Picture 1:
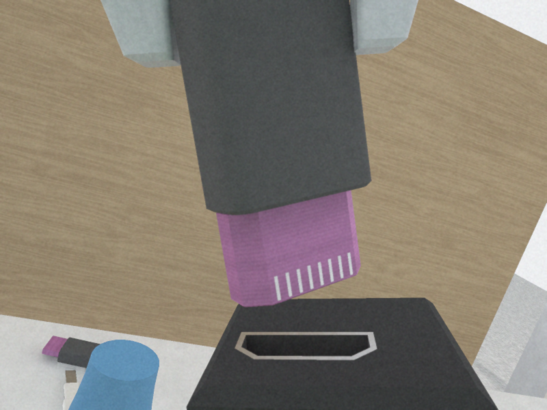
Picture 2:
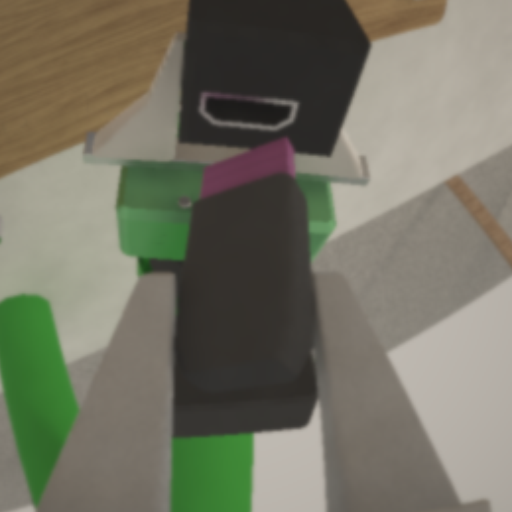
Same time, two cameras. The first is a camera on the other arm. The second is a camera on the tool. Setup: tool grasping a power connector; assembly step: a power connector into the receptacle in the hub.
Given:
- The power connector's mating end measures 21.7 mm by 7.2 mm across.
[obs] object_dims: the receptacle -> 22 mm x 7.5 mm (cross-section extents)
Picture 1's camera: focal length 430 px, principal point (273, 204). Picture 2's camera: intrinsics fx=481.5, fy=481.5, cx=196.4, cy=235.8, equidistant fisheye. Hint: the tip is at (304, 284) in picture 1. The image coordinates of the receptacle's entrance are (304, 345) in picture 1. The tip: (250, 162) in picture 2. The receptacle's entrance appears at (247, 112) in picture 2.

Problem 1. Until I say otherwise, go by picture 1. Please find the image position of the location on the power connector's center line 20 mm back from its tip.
(285, 156)

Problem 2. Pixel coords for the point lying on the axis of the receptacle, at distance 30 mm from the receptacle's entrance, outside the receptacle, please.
(296, 171)

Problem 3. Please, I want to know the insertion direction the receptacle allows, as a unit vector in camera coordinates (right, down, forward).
[0.06, 0.98, 0.17]

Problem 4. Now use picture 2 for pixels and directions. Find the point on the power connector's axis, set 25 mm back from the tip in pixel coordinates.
(247, 242)

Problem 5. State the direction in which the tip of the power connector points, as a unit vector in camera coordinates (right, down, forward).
[0.10, -0.76, 0.64]

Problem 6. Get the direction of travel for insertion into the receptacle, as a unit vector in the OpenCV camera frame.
[0.01, -0.78, 0.62]

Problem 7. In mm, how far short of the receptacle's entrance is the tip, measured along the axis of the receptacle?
12.8 mm

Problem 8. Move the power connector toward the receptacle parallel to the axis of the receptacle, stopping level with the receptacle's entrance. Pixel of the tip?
(247, 128)

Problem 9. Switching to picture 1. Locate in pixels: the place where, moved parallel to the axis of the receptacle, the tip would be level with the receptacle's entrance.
(307, 361)

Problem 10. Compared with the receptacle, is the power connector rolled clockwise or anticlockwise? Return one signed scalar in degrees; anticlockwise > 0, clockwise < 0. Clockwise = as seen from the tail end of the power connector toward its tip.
36

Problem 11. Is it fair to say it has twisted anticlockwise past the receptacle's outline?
Yes

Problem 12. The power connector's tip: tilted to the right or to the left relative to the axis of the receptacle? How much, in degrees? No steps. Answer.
5° right

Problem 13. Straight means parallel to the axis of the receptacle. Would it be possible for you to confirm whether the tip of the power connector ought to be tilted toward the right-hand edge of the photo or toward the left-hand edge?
It ought to be tilted toward the left-hand edge.

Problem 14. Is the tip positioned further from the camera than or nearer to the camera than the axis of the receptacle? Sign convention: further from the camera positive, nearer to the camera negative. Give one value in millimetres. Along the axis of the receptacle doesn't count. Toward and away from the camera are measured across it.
-5.3

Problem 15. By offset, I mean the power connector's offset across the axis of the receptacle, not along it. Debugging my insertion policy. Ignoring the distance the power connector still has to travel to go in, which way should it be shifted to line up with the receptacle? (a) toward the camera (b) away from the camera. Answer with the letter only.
b
